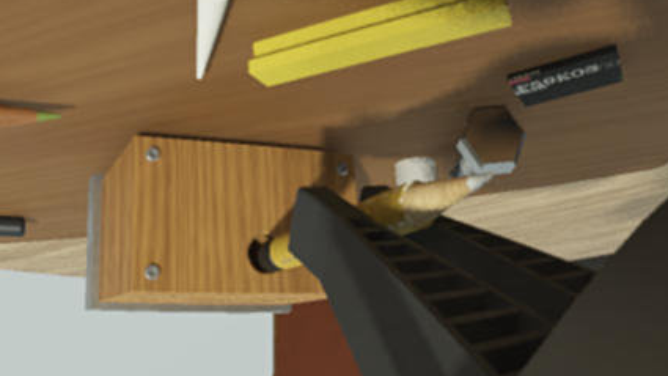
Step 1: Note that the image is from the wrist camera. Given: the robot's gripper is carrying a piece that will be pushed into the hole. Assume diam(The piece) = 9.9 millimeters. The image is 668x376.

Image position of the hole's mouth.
(266, 252)

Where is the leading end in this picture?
(271, 256)

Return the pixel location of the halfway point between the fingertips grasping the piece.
(338, 217)

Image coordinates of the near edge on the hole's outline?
(250, 257)

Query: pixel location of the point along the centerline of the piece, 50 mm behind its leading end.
(363, 224)

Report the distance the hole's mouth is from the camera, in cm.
19.5 cm

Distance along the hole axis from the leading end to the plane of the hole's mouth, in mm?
2.6 mm

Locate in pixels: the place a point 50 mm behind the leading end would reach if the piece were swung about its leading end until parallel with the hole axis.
(362, 226)

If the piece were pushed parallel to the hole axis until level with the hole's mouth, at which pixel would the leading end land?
(267, 257)

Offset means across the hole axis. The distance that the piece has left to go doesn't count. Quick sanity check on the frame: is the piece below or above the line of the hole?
Below

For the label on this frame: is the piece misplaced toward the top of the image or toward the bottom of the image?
Bottom
